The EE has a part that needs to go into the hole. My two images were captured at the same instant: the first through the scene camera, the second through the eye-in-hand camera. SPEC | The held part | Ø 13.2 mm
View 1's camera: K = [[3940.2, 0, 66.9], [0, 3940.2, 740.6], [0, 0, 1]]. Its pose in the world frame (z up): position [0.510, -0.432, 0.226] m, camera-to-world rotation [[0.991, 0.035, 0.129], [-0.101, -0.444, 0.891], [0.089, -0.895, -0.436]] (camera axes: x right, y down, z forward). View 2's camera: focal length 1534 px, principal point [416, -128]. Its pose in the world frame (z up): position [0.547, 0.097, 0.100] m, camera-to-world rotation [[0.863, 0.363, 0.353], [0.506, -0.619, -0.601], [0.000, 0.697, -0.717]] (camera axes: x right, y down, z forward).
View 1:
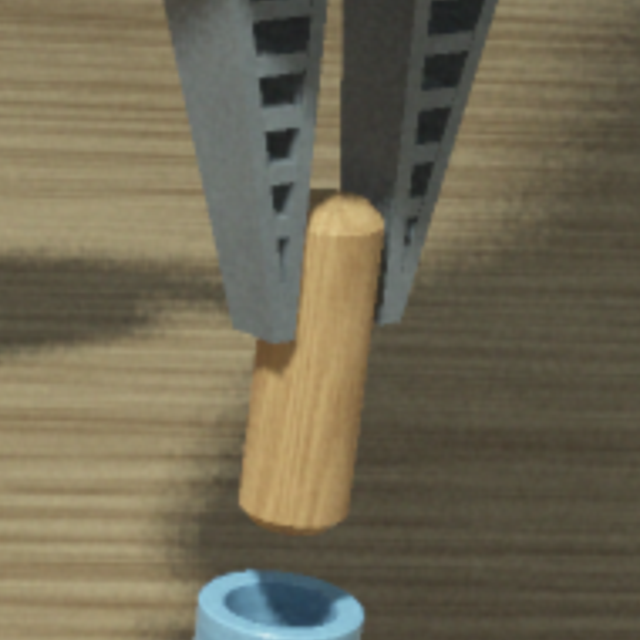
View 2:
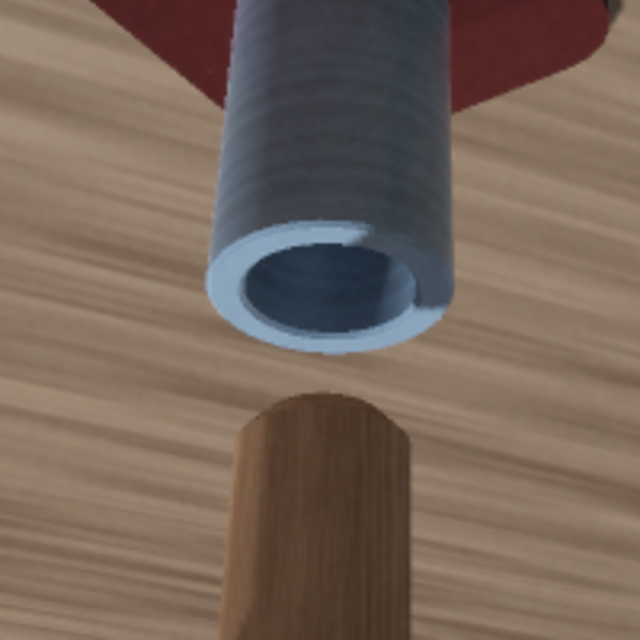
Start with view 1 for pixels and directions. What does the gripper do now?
It's lined up and straight, so slide it straight in.
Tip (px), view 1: [291, 520]
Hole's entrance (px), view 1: [281, 603]
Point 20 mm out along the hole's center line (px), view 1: [300, 450]
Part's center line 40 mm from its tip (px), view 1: [329, 201]
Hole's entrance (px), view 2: [330, 293]
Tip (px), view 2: [324, 422]
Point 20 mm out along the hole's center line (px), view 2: [319, 544]
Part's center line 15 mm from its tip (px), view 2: [315, 630]
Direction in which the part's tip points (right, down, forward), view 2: [0.00, -0.69, 0.72]
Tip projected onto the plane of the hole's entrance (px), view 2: [330, 293]
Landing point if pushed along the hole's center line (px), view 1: [281, 603]
